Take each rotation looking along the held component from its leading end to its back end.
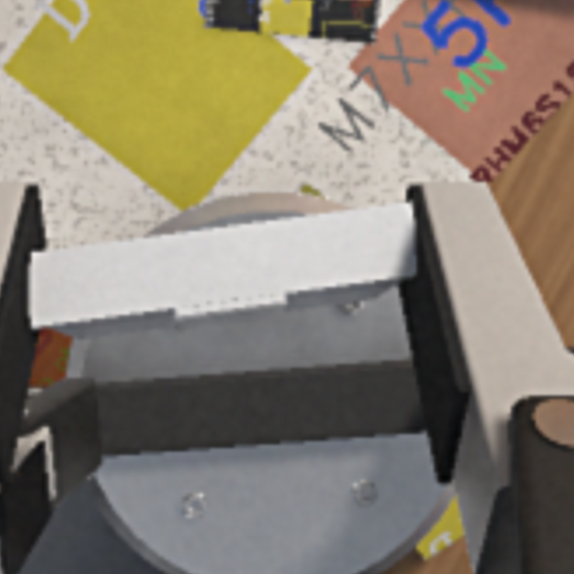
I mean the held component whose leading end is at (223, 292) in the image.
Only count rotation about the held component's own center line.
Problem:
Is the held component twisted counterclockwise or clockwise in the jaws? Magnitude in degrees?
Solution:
8° clockwise
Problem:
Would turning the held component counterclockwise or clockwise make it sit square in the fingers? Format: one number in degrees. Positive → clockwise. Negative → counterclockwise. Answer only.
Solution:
-8
